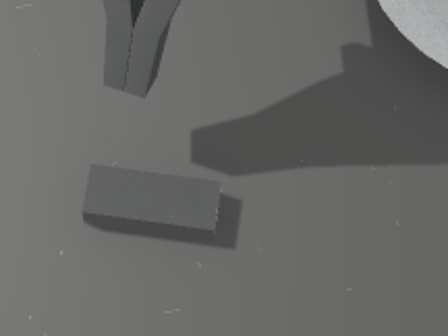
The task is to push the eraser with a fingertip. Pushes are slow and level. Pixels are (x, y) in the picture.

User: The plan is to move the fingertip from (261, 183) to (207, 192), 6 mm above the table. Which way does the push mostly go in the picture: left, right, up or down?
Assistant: left

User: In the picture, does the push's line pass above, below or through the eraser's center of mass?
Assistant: Through it

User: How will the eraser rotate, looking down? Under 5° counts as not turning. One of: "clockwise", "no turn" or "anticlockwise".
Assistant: no turn
